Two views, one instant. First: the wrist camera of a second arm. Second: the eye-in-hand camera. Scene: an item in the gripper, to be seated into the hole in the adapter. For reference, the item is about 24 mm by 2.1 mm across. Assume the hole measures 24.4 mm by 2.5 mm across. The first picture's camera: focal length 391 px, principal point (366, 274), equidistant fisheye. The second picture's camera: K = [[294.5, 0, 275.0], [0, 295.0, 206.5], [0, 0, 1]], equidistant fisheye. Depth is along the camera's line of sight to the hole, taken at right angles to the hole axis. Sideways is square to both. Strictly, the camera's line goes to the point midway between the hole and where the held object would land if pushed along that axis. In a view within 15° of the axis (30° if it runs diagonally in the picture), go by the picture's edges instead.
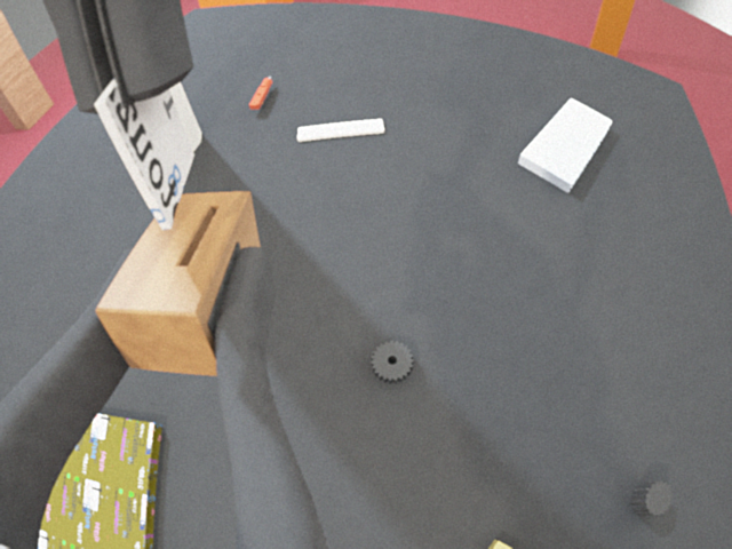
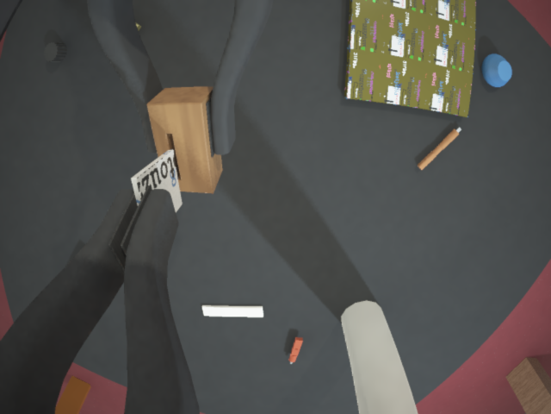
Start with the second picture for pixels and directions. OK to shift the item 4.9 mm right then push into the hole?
Not yet. That move goes the wrong way. Tilt the item's tail end 8° right and 13° to the far side, pivoting on its leading end. Roll it 4° clockwise, as seen from its tail end. Shift the item 4.9 mm left. Then slide it straight in.
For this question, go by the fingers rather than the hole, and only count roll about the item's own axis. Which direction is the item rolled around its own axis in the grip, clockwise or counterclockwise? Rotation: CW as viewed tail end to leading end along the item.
Counterclockwise
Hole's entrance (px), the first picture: (200, 231)
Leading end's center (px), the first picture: (179, 189)
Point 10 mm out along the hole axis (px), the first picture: (190, 194)
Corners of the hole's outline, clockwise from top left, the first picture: (210, 204), (219, 203), (187, 265), (177, 265)
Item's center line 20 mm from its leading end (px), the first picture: (147, 118)
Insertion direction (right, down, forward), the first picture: [-0.02, 0.75, 0.66]
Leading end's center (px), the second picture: (175, 177)
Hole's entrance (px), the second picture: (173, 158)
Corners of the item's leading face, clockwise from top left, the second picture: (168, 149), (173, 149), (182, 203), (177, 203)
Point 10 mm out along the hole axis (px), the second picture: (165, 171)
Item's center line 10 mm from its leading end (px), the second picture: (166, 186)
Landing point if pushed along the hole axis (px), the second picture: (183, 164)
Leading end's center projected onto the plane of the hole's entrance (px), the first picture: (189, 224)
